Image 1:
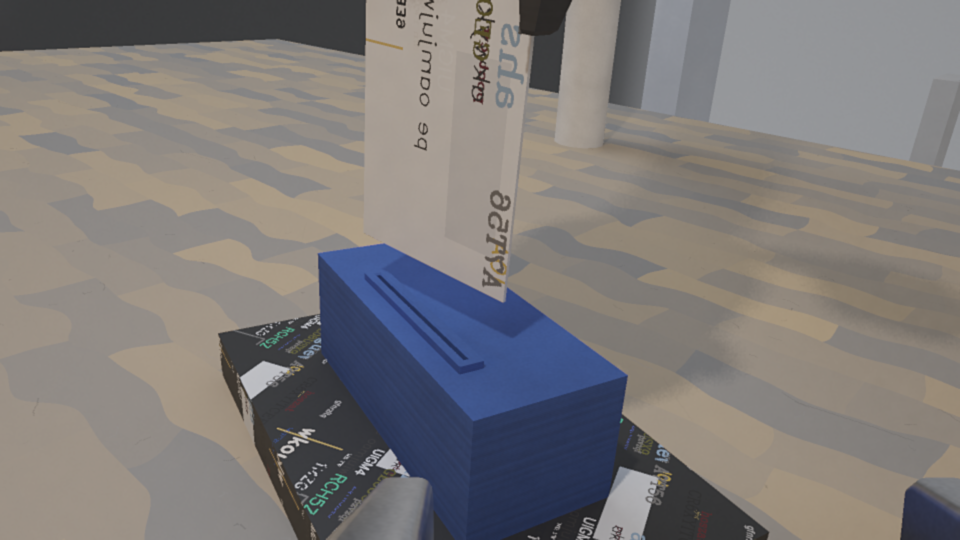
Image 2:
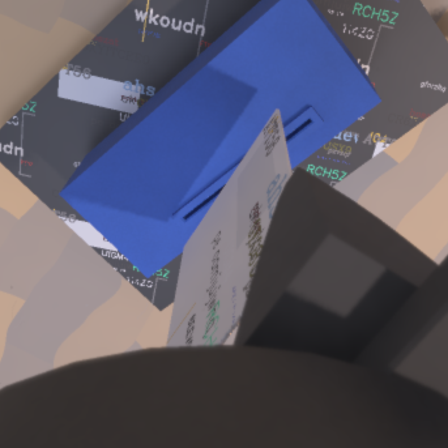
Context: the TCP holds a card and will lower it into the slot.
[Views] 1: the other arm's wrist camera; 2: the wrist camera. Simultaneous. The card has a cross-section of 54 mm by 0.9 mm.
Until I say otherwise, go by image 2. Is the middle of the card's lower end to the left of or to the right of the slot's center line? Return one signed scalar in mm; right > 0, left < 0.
-4.5
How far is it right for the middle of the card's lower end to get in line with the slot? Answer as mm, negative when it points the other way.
4.5
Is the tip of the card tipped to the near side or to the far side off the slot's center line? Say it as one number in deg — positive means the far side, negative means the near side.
2
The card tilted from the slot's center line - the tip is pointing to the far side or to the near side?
far side
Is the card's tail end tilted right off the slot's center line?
yes
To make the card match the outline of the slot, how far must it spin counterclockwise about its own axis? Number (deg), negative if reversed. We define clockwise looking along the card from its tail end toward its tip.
-17
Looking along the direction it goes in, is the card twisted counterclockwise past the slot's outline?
Yes.
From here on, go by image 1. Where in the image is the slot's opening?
[417, 311]
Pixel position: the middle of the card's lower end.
[428, 264]
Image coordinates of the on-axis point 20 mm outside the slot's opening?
[419, 242]
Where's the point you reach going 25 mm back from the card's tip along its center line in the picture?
[433, 176]
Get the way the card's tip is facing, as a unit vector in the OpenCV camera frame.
[-0.08, 0.90, 0.43]
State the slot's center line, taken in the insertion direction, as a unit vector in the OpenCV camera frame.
[-0.06, 0.92, 0.40]
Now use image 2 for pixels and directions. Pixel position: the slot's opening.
[244, 172]
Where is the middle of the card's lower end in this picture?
[229, 181]
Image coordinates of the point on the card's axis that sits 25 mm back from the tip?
[227, 214]
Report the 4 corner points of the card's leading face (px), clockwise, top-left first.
[274, 111], [276, 113], [188, 244], [186, 243]
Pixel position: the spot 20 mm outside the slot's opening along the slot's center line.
[242, 197]
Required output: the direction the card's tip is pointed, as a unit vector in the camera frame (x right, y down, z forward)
[-0.01, -0.46, 0.89]
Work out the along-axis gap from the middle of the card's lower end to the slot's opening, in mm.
12.1
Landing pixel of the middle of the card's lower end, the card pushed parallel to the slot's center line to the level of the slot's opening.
[231, 167]
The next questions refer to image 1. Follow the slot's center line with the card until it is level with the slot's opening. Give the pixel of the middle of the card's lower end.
[427, 305]
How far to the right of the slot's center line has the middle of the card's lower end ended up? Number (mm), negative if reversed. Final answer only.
2.6
